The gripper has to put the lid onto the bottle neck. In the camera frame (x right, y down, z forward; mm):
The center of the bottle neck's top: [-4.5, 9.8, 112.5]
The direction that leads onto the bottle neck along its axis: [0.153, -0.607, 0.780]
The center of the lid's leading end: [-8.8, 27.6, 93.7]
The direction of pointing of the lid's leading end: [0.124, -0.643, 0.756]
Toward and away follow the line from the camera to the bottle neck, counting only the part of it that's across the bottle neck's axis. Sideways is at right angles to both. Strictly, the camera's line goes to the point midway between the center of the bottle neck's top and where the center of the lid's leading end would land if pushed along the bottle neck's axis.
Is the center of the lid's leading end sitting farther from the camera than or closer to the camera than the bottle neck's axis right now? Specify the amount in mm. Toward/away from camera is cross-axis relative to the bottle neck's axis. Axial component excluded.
2.5 mm farther
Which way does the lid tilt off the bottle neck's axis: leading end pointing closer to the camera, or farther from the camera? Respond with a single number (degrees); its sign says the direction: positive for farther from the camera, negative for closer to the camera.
-2
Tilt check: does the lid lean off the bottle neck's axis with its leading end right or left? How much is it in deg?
2 deg left
